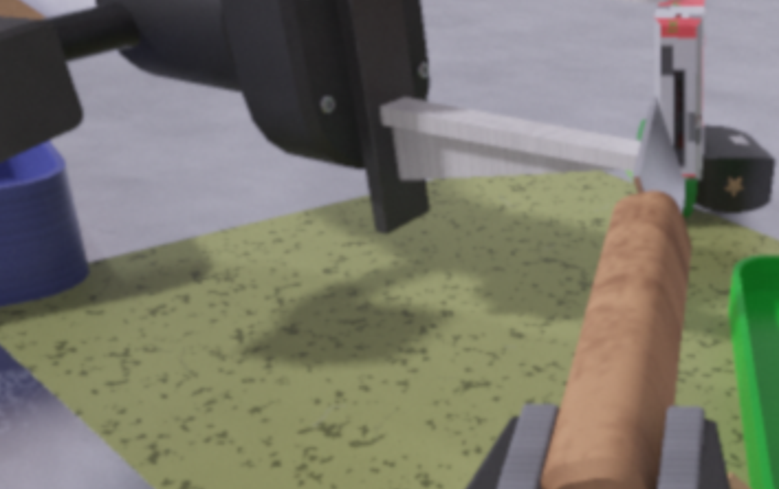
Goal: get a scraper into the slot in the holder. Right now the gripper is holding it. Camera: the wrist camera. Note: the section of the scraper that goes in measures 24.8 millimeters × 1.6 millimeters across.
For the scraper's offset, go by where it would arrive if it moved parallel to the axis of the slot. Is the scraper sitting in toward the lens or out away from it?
out

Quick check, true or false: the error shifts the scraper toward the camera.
False

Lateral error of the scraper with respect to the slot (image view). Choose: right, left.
Left

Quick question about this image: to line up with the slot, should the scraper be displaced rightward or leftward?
It should be displaced rightward.

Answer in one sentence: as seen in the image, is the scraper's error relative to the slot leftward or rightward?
Its error is leftward.

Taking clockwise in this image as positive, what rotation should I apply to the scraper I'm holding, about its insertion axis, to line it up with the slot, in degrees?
+17°

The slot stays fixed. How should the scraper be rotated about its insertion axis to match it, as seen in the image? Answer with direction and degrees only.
clockwise 17 degrees

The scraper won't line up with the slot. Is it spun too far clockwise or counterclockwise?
It's spun 17° too far counterclockwise.

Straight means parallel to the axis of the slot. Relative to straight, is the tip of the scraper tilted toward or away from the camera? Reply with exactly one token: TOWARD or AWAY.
TOWARD

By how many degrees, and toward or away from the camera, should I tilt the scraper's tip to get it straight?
4 degrees, away from the camera.

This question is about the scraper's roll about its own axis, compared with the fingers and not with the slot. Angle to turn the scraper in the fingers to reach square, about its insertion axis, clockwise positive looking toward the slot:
+15°

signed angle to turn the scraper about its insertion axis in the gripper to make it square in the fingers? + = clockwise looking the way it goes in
+15°

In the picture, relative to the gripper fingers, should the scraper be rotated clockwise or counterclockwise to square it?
It should be rotated clockwise.
